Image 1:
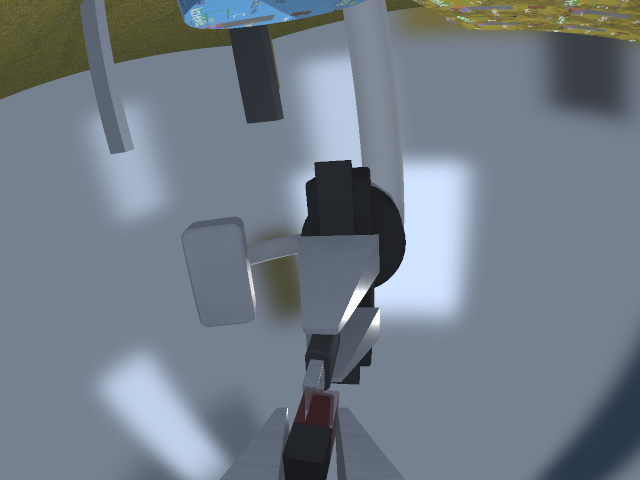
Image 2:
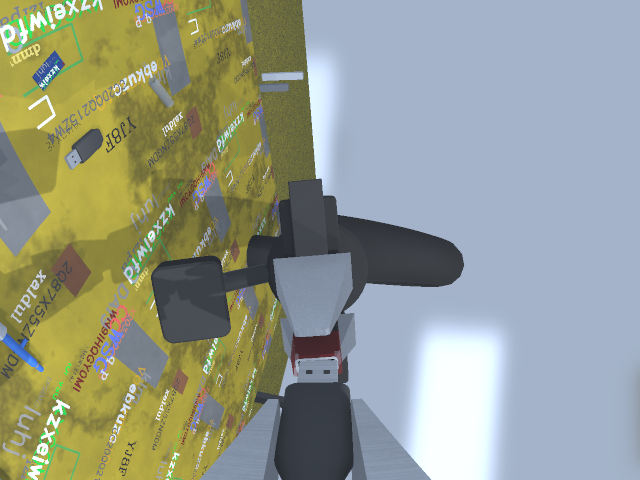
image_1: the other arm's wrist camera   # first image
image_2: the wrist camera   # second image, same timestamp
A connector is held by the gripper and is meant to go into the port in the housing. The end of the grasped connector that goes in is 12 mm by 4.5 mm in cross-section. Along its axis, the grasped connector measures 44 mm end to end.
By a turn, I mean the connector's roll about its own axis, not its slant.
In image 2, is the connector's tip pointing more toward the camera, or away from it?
away
